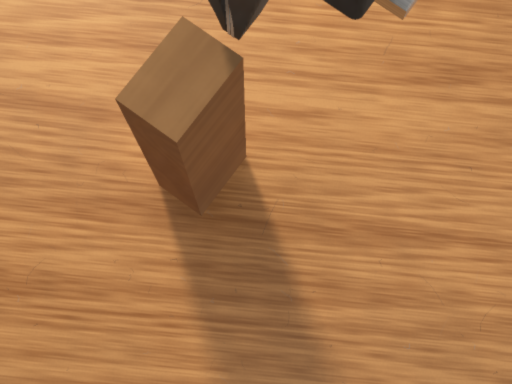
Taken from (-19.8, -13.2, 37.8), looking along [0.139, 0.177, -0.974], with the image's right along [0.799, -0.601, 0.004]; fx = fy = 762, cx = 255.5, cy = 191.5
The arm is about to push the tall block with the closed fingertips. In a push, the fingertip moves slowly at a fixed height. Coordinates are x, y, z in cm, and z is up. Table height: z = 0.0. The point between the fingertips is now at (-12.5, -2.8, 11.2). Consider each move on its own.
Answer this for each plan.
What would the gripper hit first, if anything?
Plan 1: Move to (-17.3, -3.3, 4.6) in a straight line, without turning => The tall block
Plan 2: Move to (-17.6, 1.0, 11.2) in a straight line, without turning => The tall block
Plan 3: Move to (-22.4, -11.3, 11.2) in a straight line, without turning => The tall block
